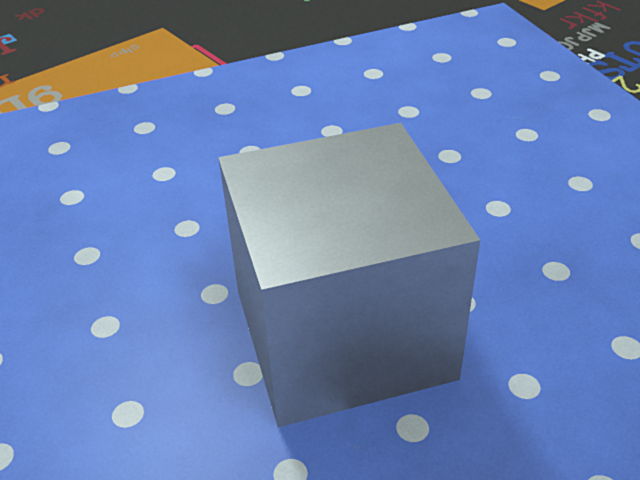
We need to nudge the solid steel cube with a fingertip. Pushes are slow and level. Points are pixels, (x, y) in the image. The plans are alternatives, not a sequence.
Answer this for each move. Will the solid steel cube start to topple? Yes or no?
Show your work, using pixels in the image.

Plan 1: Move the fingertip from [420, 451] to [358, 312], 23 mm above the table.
Center of mass: [341, 270]
The push is 23 mm up, and the edge of the base is 28 mm past the center of mass.
Tipping takes table friction over about 1.2, and most tables have less.
Answer: No

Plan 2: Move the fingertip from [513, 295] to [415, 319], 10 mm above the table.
Center of mass: [341, 270]
The push is 10 mm up, and the edge of the base is 29 mm past the center of mass.
Tipping takes table friction over about 2.9, and most tables have less.
Answer: No
